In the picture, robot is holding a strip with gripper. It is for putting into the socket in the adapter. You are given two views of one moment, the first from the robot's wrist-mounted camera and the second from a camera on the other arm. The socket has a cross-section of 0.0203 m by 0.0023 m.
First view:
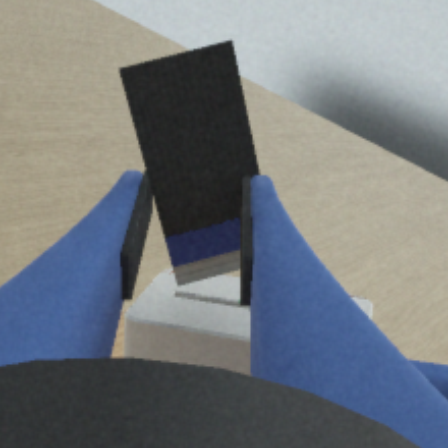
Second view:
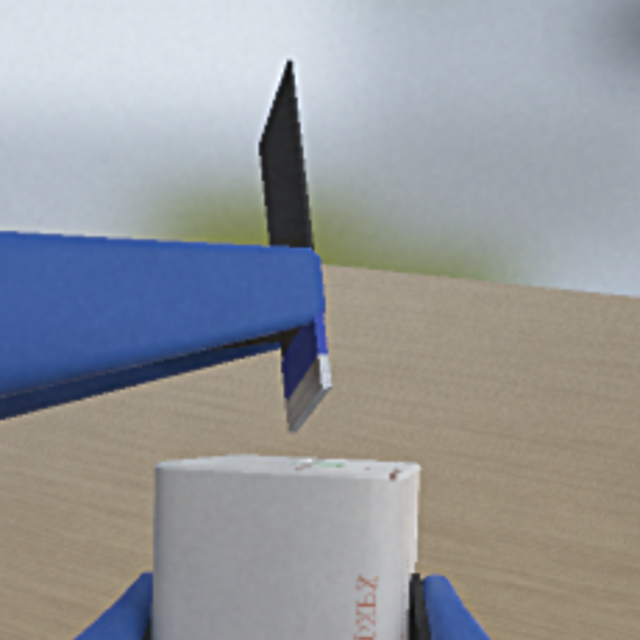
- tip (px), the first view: (227, 271)
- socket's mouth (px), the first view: (225, 301)
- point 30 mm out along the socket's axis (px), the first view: (237, 145)
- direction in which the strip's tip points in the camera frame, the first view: [0.21, 0.89, 0.41]
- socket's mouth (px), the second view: (310, 461)
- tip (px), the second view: (308, 411)
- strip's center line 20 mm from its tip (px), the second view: (291, 260)
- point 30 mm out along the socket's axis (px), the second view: (320, 216)
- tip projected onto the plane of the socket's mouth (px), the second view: (306, 461)
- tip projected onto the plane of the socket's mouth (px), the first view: (224, 302)

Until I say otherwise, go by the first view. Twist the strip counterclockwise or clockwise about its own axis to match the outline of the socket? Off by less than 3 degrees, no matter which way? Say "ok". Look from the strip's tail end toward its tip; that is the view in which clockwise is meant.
clockwise

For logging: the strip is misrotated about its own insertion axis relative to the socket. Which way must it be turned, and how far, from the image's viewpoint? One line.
clockwise 22 degrees

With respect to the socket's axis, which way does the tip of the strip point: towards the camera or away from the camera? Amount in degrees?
away, 8 degrees

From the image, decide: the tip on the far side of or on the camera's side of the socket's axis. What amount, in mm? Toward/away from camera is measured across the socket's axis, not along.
camera's side, 0.5 mm

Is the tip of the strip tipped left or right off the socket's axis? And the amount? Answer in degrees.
right, 16 degrees

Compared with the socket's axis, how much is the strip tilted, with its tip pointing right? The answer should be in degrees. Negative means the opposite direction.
+16

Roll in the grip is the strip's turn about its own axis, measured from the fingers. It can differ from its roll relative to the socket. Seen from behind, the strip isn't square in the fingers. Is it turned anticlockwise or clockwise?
anticlockwise

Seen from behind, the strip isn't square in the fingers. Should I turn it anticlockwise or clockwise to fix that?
clockwise

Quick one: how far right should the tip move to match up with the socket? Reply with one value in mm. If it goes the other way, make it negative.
0.0
